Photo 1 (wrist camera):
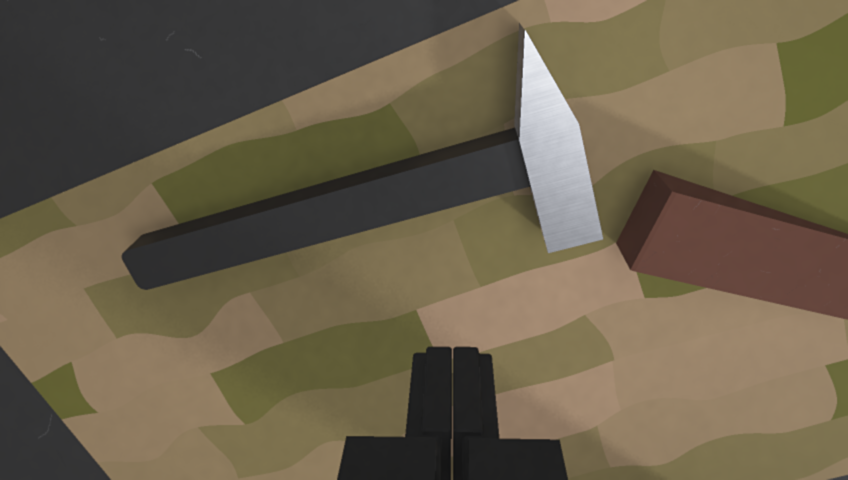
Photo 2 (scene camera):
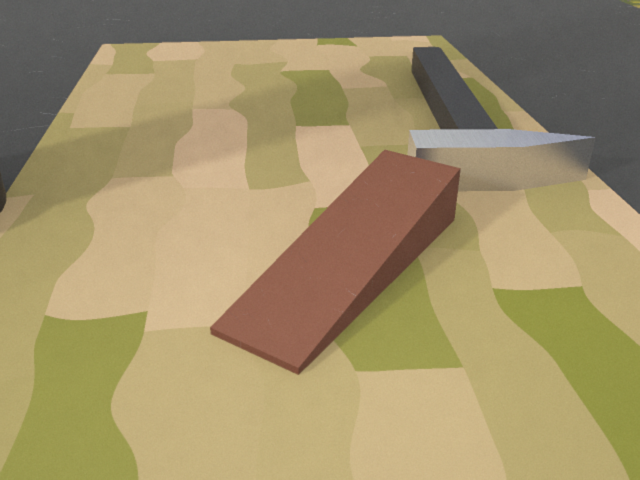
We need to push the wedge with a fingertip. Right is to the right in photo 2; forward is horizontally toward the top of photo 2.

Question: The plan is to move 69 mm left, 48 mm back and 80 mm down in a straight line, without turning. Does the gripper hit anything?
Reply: No
